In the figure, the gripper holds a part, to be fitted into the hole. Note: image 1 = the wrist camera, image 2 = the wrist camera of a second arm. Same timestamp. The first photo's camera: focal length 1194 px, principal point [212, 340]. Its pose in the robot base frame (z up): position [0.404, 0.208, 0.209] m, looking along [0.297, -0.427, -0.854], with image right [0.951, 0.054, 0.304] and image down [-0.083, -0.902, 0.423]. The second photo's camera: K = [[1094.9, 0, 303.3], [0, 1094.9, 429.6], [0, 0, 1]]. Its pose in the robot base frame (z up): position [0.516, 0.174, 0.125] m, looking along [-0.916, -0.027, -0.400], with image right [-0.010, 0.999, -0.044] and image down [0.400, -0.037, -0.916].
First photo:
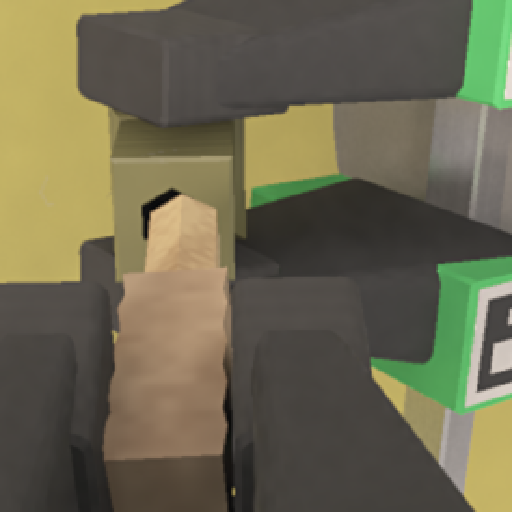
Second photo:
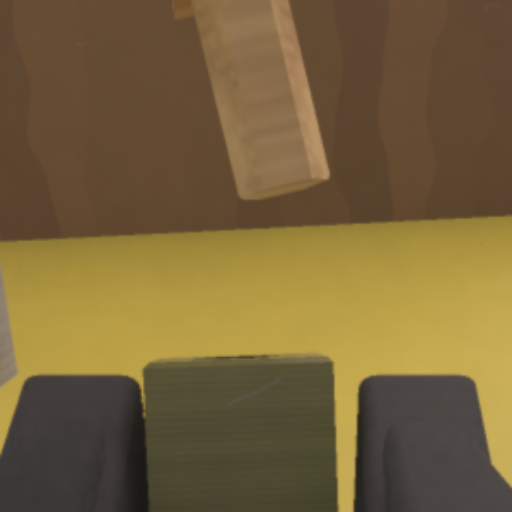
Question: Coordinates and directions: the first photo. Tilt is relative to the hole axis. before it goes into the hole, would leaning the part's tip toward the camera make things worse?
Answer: yes

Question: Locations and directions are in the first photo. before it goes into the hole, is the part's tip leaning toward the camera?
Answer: yes

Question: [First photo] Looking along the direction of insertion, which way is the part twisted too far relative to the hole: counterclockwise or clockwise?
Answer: counterclockwise

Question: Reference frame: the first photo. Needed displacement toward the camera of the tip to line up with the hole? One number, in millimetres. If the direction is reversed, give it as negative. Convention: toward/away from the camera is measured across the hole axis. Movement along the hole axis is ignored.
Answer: -4

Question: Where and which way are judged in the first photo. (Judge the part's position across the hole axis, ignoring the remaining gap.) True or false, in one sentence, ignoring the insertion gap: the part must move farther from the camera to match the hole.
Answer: True, it must move farther from the camera.
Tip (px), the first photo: [185, 225]
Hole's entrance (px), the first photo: [173, 221]
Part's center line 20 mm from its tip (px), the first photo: [177, 357]
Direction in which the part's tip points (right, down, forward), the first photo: [0.01, -0.60, 0.80]
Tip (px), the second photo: [285, 189]
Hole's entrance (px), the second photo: [238, 357]
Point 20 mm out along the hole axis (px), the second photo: [227, 87]
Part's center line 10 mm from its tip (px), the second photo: [252, 52]
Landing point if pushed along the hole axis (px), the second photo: [291, 356]
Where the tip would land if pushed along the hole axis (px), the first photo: [188, 184]

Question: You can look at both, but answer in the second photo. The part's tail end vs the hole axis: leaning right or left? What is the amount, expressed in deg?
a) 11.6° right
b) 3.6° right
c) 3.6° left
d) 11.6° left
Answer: d

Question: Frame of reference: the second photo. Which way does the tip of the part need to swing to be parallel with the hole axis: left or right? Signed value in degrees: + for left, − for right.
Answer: +11.6

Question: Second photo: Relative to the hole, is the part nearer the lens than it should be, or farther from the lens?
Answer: Nearer
